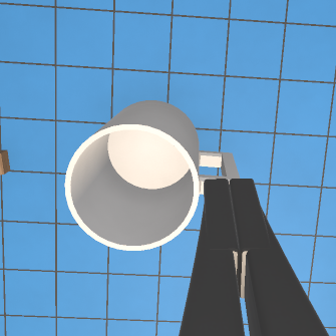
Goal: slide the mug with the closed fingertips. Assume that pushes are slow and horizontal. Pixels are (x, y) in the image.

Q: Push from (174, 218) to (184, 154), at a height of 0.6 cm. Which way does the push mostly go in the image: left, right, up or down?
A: up

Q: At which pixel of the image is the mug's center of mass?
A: (153, 161)

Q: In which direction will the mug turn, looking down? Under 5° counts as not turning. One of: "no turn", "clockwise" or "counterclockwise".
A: counterclockwise
